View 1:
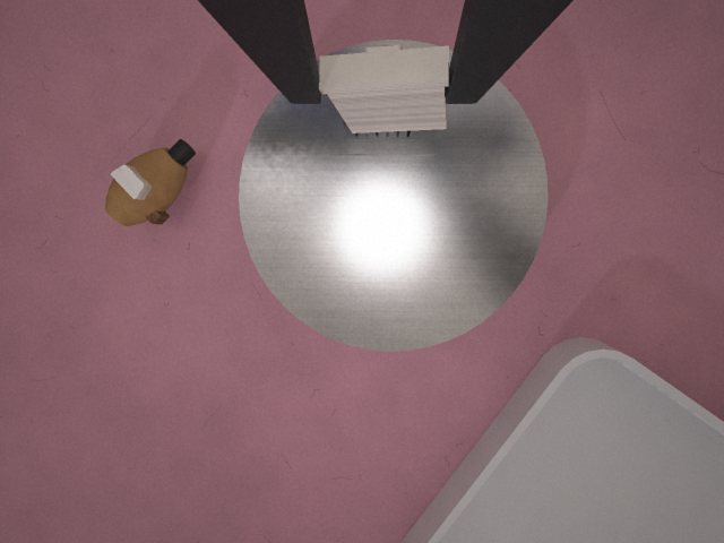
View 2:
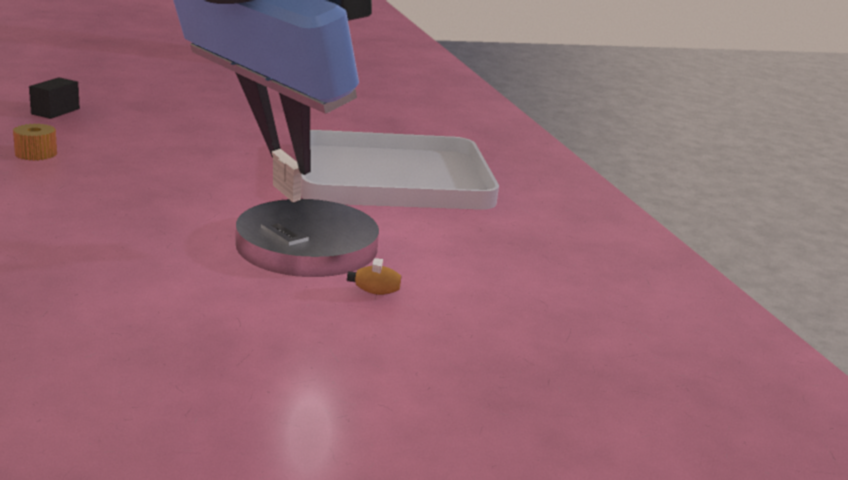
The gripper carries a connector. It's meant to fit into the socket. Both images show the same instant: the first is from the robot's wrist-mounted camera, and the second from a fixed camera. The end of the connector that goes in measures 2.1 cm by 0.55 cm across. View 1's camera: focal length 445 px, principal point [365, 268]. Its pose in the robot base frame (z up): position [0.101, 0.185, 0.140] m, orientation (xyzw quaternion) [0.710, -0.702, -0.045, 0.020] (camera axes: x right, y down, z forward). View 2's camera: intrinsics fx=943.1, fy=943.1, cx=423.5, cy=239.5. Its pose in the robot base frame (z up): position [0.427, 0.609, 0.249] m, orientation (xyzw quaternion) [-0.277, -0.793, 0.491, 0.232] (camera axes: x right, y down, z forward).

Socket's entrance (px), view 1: [382, 128]
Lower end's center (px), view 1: [398, 119]
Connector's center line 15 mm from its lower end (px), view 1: [389, 89]
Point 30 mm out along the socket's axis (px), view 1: [382, 96]
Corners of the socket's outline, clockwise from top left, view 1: [343, 117], [421, 117], [421, 139], [343, 139]
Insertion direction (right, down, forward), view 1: [0.04, -0.09, 1.00]
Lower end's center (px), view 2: [286, 192]
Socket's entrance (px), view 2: [284, 230]
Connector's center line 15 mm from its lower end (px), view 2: [286, 171]
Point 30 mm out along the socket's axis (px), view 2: [286, 183]
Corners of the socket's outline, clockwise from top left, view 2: [270, 225], [278, 223], [298, 236], [290, 238]
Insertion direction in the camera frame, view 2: [-0.10, 0.91, 0.41]
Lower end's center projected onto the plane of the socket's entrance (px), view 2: [285, 227]
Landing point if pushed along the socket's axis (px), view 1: [395, 139]
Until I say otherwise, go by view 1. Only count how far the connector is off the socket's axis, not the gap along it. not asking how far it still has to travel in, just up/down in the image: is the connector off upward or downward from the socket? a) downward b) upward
a
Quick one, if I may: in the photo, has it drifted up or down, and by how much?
Down, 3 mm
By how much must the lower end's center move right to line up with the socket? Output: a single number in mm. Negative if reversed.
-4
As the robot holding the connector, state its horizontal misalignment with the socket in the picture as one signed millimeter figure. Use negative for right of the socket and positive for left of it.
-4 mm
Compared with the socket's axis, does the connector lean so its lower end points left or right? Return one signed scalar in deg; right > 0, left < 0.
9.3
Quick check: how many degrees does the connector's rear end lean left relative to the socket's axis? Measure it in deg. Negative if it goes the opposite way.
9.3
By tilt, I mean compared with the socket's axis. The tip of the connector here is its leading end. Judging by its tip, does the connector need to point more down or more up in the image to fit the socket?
up
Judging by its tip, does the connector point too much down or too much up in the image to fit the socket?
down
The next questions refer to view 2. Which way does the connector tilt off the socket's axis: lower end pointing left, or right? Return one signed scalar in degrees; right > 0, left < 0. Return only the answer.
1.1
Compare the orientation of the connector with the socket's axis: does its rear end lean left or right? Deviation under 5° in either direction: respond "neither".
neither
